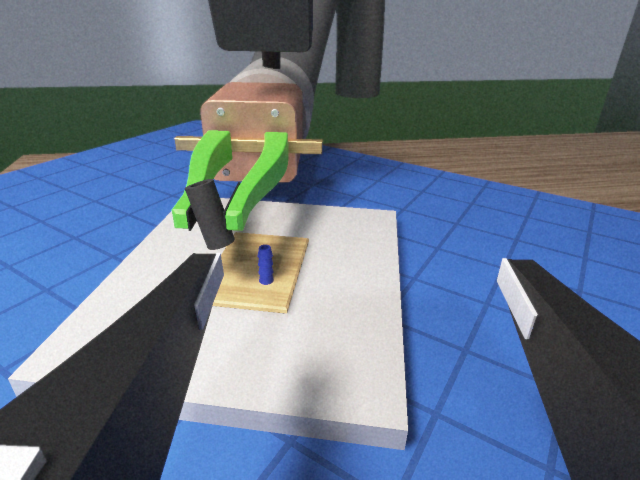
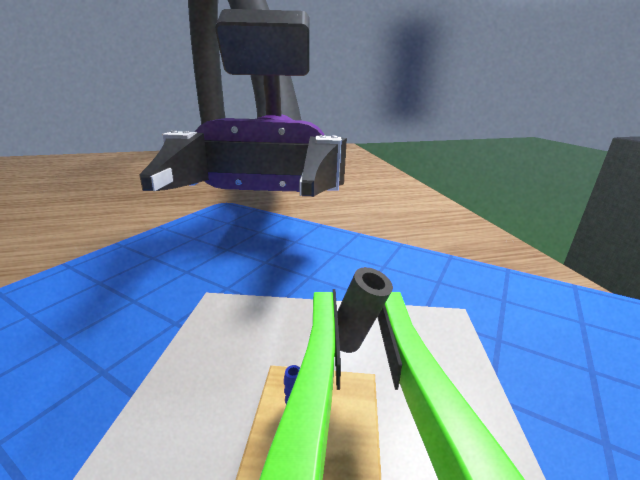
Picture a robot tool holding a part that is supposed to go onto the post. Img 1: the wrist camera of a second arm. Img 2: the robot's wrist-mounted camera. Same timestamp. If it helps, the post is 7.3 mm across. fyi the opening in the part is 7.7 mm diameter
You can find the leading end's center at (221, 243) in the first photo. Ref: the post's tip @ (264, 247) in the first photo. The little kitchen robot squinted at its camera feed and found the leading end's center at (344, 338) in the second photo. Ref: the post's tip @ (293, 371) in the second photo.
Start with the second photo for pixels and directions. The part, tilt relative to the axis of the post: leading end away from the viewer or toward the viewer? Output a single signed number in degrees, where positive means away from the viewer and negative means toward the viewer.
8
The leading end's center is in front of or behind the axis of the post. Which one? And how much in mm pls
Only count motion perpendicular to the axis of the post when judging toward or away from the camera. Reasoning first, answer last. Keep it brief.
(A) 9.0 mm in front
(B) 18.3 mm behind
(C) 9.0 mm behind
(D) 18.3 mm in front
The second photo: leading end at (344, 338), post at (293, 371)
The first photo: leading end at (221, 243), post at (264, 247)
Let g be the gap along the axis, d the offset away from the second photo's camera, and s the offset to the right in the second photo
s ≈ 18.1 mm
In the second photo it looks 9.5 mm out along the axis: 0.66 g + 0.74 d - 0.09 s = 9.5
In the first photo it looks 2.7 mm out along the axis: 0.86 g - 0.51 d + 0.08 s = 2.7
Solving: g = 6.8 mm, d = 9.0 mm
Final answer: C
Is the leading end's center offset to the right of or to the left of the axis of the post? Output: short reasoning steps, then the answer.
Leading end at (344, 338), post at (293, 371)
Gap along the axis ≈ 6.7 mm
Pushed straight on, it lands at (343, 351)
Its miss has a component of 50.5 px to the right
Scale that way ≈ 2.79 px/mm
Offset = 50.5 / 2.79 = 18.1 mm
Final answer: right
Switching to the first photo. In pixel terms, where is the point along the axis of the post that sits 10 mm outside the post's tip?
(263, 229)
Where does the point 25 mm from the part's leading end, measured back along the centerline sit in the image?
(202, 191)
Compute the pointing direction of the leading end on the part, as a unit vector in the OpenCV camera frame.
[0.26, 0.91, 0.33]
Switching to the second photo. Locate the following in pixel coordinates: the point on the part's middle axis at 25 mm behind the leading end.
(369, 289)
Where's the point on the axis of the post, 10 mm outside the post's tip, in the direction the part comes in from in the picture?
(292, 349)
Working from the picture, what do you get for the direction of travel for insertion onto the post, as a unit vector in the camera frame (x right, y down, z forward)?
[0.00, 0.90, 0.45]
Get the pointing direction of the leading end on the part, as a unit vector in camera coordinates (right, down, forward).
[-0.28, 0.79, 0.55]
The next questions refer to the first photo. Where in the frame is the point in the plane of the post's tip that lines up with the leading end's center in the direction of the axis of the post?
(222, 256)
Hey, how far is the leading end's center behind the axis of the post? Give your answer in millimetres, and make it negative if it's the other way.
-4.8
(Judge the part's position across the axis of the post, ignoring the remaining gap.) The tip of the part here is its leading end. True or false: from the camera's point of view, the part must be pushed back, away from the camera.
True
